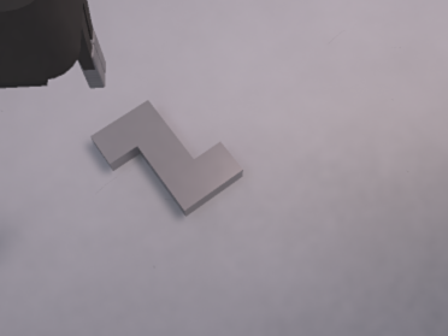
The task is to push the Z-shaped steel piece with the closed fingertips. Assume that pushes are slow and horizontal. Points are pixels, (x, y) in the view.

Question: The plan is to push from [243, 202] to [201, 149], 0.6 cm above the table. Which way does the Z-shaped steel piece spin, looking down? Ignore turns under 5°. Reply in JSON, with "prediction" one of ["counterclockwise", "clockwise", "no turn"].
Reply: {"prediction": "counterclockwise"}
